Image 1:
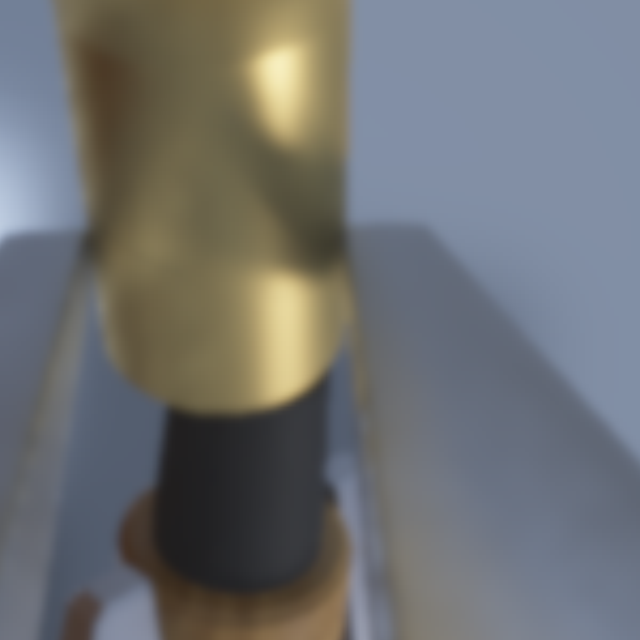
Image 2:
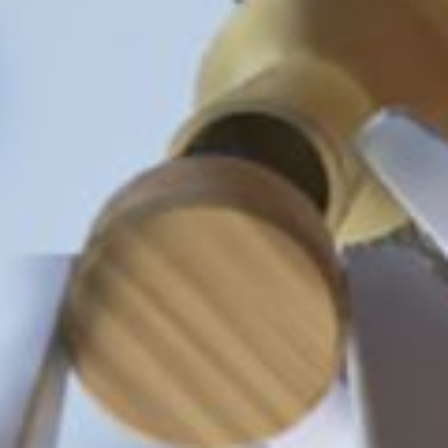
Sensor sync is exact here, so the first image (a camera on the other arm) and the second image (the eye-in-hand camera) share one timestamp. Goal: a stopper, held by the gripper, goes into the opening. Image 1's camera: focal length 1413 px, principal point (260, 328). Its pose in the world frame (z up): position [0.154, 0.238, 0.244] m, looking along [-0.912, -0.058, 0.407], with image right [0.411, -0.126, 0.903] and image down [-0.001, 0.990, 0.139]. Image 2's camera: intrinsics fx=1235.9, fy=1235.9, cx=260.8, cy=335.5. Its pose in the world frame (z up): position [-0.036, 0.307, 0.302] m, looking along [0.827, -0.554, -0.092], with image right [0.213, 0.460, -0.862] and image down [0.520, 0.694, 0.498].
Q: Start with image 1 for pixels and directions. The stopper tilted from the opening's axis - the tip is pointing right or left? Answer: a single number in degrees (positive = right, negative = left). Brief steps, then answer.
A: Tip at (252, 357)
30 mm back along its center line: (228, 620)
If it were straight, that would be at (262, 575)
The difference has a component of 35.6 px left
At about 10.77 px/mm, that's 35.6 / 10.77 = 3.3 mm
Its back end leans asin(3.3 / 30) = 6° that way, so its tip points right
So: 6
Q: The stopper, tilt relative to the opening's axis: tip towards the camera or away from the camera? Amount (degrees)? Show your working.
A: Tip at (252, 357)
30 mm back along its center line: (228, 620)
If it were straight, that would be at (262, 575)
The difference has a component of 47.8 px towards the camera
At about 9.13 px/mm, that's 47.8 / 9.13 = 5.2 mm
Its back end leans asin(5.2 / 30) = 10° that way, so its tip points away from the camera
So: Away, 10 degrees
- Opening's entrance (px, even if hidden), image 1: (224, 324)
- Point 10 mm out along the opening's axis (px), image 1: (229, 410)
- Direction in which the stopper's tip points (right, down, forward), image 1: [0.08, -0.81, -0.58]
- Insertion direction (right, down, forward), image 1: [-0.03, -0.70, -0.71]
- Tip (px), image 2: (218, 207)
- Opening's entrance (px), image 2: (250, 191)
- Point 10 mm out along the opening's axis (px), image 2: (228, 215)
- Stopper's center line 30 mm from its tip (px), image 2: (205, 333)
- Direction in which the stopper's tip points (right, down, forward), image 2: [0.00, -0.39, 0.92]
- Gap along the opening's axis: 4.7 mm
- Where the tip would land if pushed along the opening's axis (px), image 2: (229, 196)
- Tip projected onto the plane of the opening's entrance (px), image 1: (250, 315)
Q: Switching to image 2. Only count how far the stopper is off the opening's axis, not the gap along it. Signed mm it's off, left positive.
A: 2.1 mm
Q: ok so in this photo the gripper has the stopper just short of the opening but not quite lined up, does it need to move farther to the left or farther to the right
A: farther to the right
